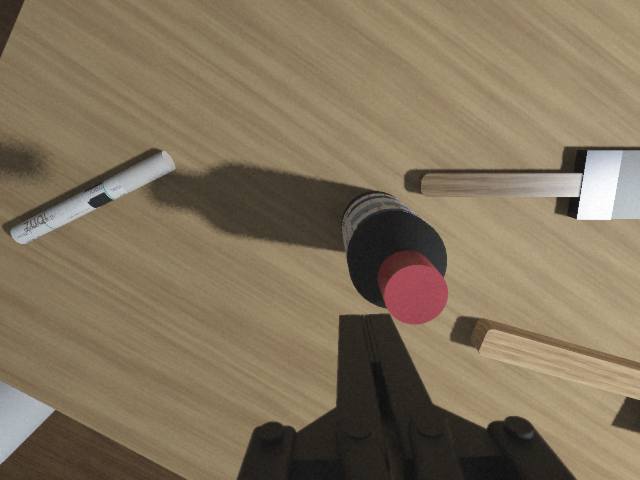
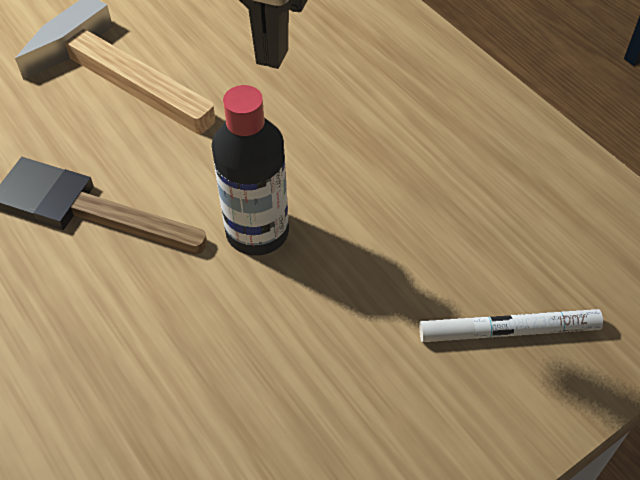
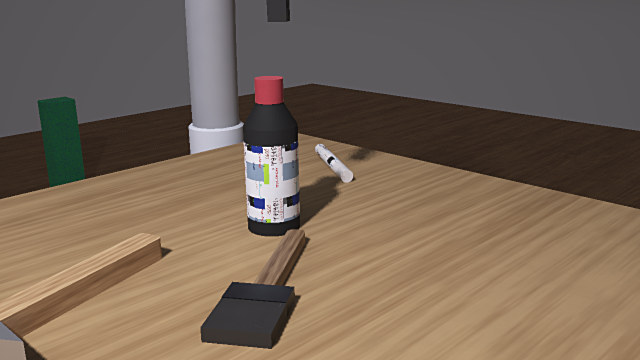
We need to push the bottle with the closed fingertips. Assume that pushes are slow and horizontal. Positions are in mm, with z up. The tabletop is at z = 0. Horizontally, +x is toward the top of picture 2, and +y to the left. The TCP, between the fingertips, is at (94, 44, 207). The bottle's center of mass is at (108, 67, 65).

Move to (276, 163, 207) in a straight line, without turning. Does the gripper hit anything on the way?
No.
